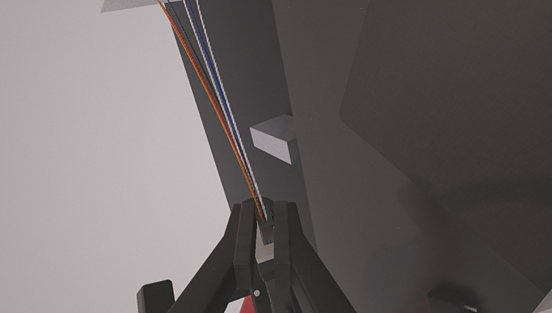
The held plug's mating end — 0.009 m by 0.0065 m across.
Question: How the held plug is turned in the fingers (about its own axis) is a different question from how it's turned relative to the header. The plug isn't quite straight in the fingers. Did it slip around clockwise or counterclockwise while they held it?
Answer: It slipped around counterclockwise, 16 degrees.

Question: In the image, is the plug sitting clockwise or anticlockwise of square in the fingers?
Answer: anticlockwise

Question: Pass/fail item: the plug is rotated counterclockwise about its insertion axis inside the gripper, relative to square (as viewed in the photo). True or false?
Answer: True
